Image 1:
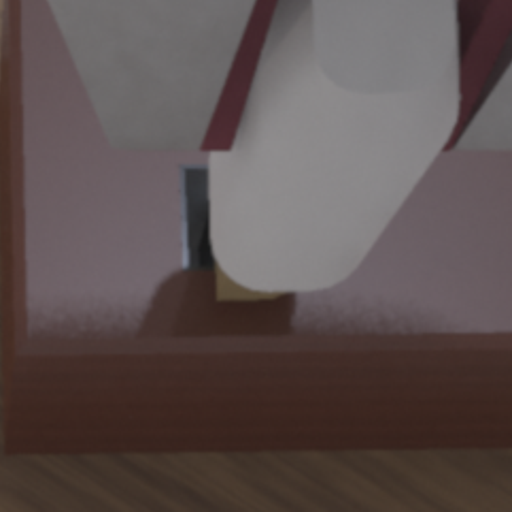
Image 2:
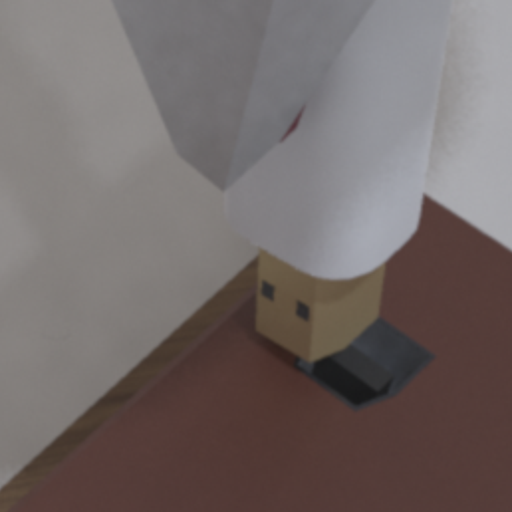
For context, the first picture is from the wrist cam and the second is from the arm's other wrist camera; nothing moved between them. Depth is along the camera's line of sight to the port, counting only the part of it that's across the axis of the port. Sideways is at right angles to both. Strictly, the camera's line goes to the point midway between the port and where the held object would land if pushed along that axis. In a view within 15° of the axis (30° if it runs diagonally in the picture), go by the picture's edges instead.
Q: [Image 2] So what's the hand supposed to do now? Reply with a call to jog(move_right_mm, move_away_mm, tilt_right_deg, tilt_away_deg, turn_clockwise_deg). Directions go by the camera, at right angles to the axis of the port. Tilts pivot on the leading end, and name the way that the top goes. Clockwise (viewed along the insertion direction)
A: jog(4.5, -0.5, 6, -5, 0)
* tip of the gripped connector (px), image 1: (260, 251)
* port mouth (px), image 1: (234, 216)
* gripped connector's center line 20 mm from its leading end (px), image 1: (306, 160)
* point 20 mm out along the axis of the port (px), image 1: (283, 84)
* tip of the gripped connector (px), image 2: (310, 322)
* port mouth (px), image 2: (357, 356)
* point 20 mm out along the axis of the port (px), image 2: (406, 201)
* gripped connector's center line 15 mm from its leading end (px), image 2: (322, 187)
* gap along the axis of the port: 2.4 mm
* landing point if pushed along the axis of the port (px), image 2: (306, 338)
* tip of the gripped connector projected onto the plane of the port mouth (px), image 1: (255, 264)
